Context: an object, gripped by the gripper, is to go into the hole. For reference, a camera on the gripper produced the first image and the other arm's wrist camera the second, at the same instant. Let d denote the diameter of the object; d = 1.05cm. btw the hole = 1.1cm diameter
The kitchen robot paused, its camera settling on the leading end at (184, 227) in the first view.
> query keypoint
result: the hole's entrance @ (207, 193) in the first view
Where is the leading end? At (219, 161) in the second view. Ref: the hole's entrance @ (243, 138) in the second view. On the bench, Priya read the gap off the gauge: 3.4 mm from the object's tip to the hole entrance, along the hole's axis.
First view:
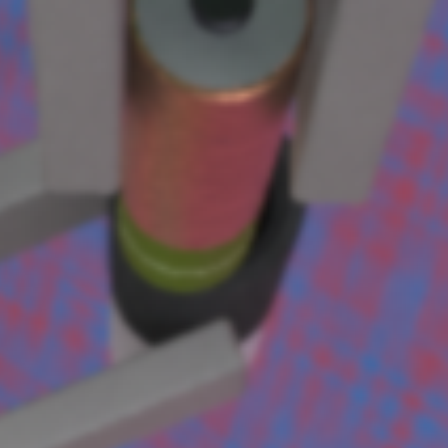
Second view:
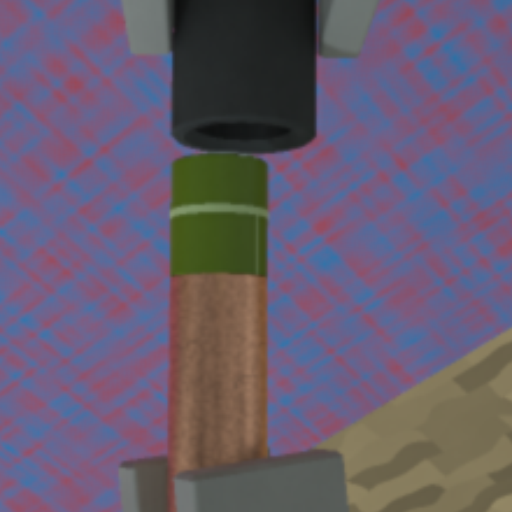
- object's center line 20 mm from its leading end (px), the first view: (198, 145)
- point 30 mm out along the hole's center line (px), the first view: (230, 61)
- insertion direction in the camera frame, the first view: [0.01, 0.06, 1.00]
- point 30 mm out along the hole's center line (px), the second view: (239, 410)
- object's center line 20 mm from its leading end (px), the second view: (218, 347)
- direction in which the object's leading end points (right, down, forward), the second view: [0.01, -0.99, 0.12]
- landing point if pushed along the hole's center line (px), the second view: (220, 130)
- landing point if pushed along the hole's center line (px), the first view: (183, 238)
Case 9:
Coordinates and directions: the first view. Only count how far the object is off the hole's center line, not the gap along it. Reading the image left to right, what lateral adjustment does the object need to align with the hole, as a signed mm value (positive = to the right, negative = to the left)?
+1.4 mm
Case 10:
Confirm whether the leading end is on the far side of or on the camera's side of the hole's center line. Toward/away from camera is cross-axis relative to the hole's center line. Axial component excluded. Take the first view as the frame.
camera's side
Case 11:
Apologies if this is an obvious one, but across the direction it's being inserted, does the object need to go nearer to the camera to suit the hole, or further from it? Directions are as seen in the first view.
further
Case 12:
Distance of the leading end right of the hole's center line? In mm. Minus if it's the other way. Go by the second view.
-2.6
